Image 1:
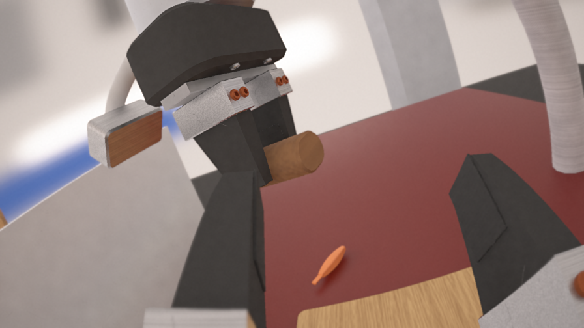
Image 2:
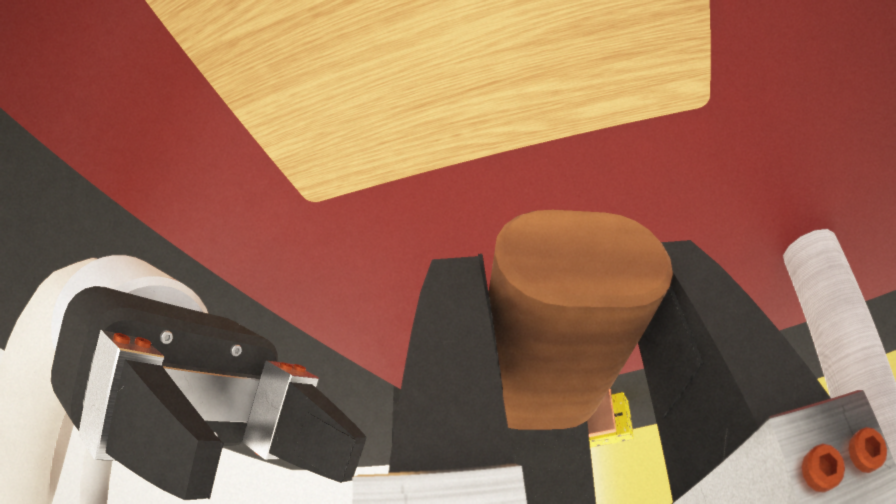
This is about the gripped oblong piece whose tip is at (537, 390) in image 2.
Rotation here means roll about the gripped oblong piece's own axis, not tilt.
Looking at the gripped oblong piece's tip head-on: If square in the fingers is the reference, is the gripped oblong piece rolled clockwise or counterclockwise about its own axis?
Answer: counterclockwise
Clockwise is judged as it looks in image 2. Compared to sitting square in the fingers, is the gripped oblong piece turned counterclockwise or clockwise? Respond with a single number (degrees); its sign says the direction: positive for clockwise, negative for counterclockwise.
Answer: 5
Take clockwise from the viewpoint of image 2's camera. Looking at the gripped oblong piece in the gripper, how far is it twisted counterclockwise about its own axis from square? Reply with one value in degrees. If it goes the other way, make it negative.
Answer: -5
